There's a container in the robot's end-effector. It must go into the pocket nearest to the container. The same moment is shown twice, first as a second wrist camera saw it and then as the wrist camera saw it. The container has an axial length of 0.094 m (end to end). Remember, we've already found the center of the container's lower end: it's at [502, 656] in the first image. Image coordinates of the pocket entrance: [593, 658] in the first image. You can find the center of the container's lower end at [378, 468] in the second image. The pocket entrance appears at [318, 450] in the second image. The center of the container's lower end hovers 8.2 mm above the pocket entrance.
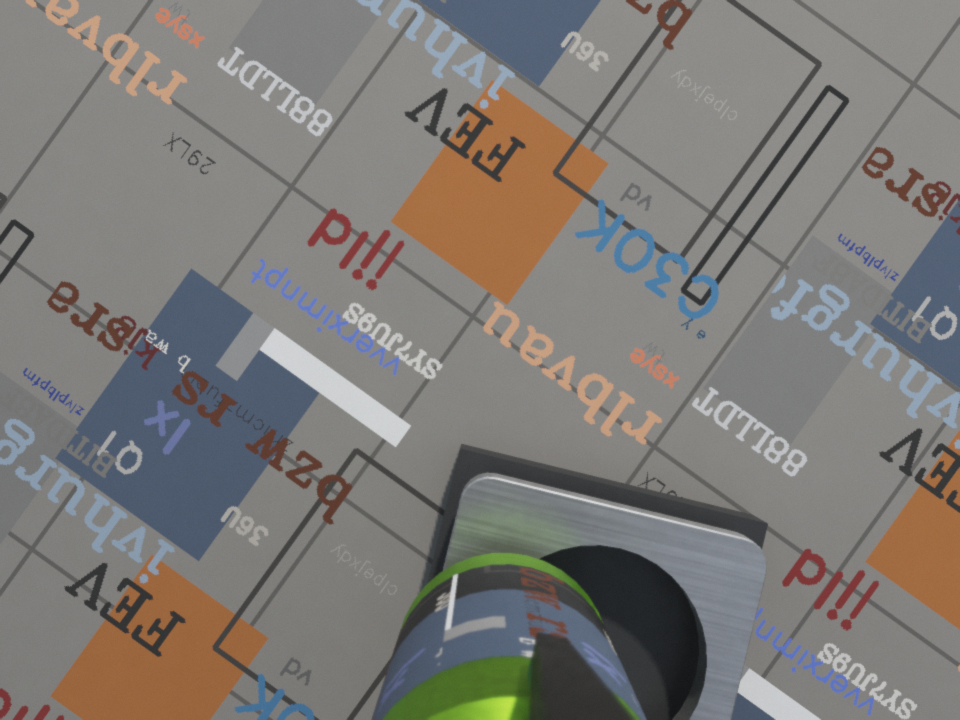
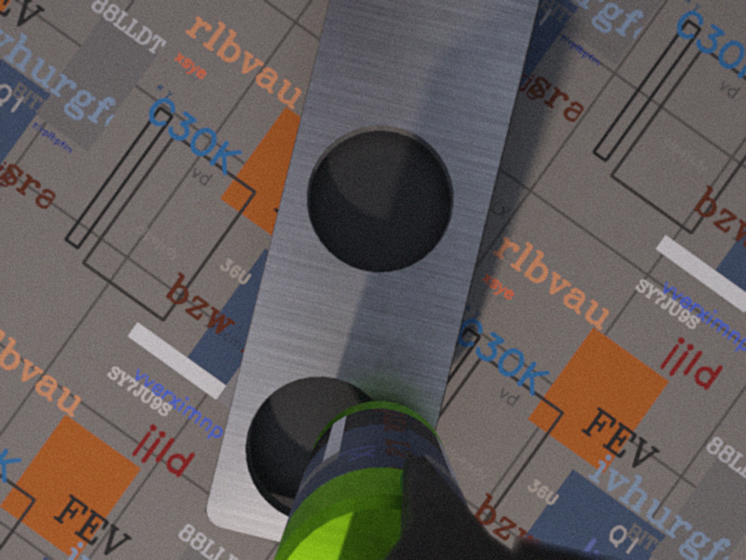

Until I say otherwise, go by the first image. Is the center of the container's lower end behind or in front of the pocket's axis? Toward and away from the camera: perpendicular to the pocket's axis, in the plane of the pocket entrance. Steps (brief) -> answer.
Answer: The first image: leading end at [502, 656], pocket at [593, 658]
The second image: leading end at [378, 468], pocket at [318, 450]
Let g be the gap along the axis, d the offset away from the first image's camera, and s the offset to the right in the first image
s ≈ -20.4 mm
In the first image it looks -7.0 mm out along the axis: 0.36 g + 0.92 d + 0.13 s = -7.0
In the second image it looks -0.3 mm out along the axis: 0.32 g - 0.82 d + 0.47 s = -0.3
Solving: g = 8.4 mm, d = -8.0 mm
Answer: In front
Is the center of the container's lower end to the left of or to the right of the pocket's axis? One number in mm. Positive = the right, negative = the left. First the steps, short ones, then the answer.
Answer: Leading end at [502, 656], pocket at [593, 658]
Gap along the axis ≈ 8.2 mm
Pushed straight in, it lands at [501, 643]
Its miss has a component of 86.5 px to the left
Scale that way ≈ 4.25 px/mm
Offset = 86.5 / 4.25 = 20.4 mm
Answer: -20.4
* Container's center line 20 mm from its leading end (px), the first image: [504, 691]
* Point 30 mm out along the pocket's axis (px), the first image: [613, 713]
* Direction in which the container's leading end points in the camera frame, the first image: [0.00, 0.00, 1.00]
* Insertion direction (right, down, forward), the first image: [0.00, 0.00, 1.00]
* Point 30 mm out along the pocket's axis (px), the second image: [308, 481]
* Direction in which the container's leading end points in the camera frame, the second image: [0.00, 0.00, 1.00]
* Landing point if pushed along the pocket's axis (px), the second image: [378, 459]
